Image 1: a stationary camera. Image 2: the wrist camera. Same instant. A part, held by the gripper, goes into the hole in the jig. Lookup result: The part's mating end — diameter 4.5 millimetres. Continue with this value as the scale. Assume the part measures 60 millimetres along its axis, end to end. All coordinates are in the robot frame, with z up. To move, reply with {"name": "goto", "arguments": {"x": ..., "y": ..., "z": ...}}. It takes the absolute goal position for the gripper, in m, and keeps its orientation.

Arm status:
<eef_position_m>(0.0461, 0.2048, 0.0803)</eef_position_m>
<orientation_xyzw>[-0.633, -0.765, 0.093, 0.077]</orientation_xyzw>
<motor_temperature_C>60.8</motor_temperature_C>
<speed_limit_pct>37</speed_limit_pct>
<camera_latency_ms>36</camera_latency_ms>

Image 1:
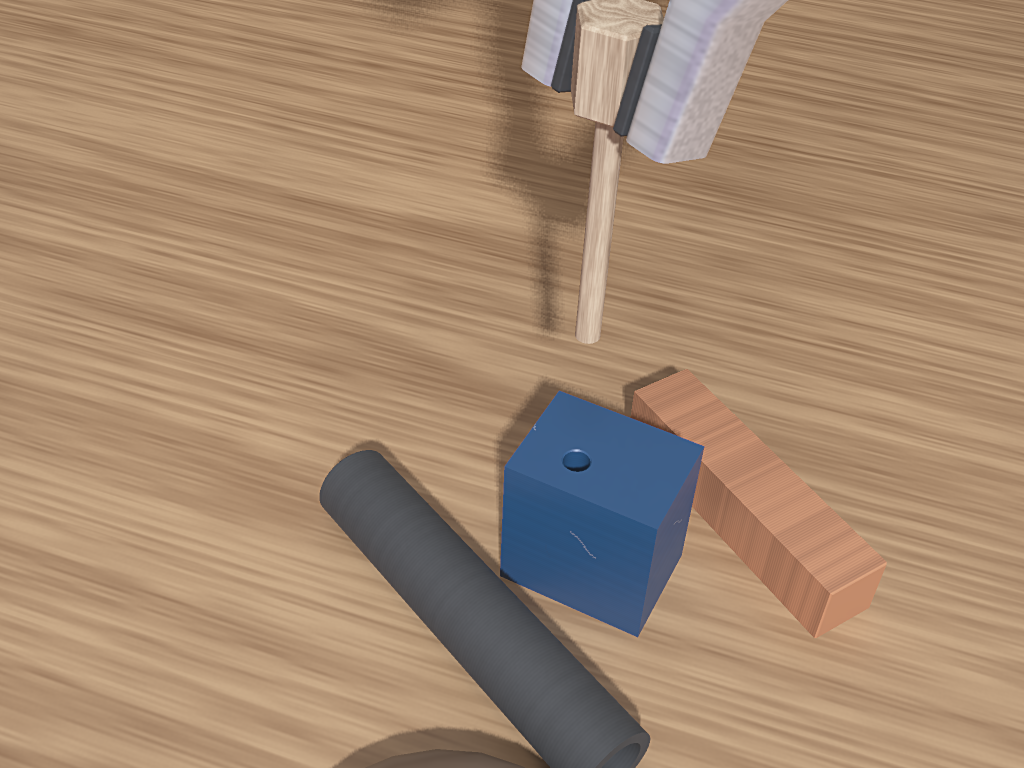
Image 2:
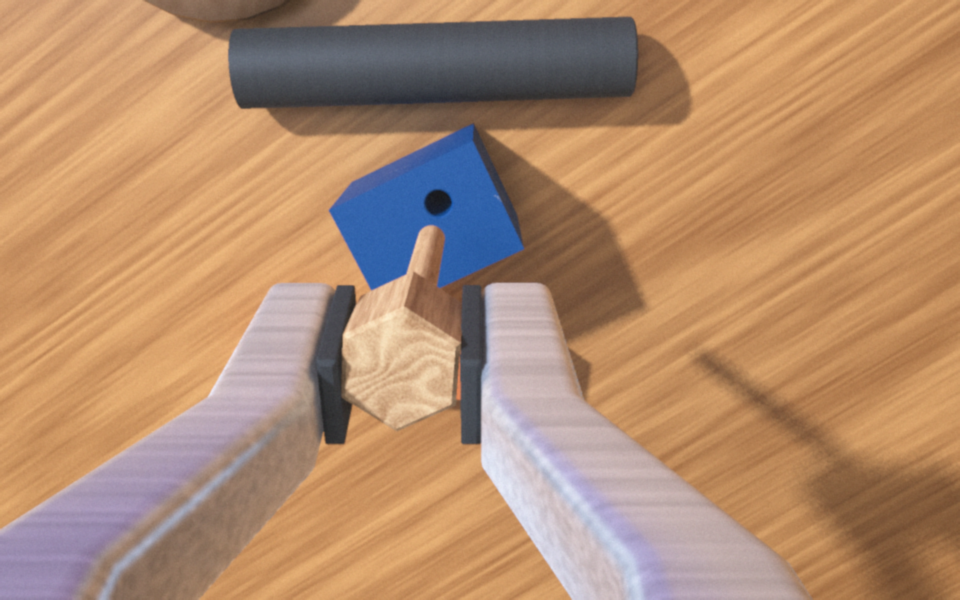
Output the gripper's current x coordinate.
0.0461 m
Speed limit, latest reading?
37%
